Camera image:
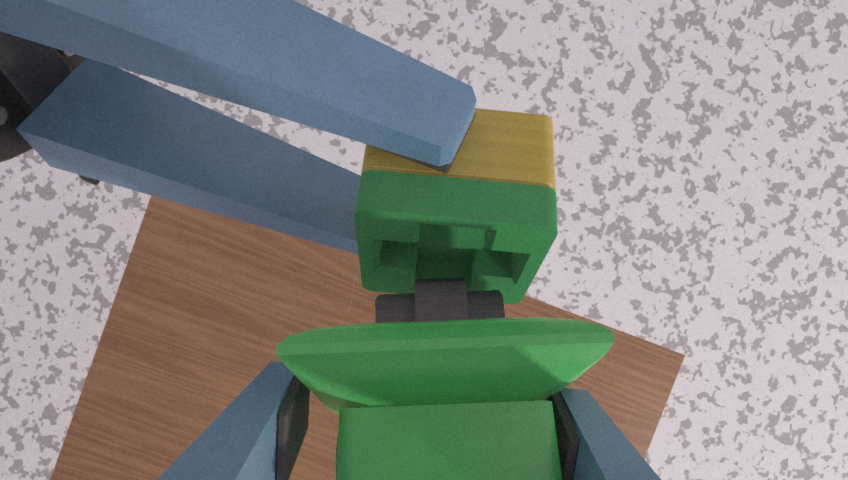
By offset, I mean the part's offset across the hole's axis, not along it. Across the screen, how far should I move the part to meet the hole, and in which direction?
1.4 mm to the right
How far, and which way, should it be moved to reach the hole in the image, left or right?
1.4 mm right
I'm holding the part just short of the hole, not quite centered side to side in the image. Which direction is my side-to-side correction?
Rightward.
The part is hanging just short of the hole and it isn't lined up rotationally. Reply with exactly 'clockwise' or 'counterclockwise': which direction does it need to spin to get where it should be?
clockwise
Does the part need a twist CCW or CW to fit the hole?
It needs a 3° twist CW.
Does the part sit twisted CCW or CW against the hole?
It sits twisted 3° CCW.
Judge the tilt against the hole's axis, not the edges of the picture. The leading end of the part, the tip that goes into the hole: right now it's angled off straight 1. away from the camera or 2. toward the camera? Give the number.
2
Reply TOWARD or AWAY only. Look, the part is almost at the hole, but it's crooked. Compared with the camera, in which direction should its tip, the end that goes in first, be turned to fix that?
AWAY
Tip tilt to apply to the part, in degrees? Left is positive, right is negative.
-7°
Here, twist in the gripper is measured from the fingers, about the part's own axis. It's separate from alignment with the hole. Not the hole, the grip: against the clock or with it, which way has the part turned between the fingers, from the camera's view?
against
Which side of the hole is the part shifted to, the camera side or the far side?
The far side, 3.3 mm.
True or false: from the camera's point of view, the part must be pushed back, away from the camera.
False
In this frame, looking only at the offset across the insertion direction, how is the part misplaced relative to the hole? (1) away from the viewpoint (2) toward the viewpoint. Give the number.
1
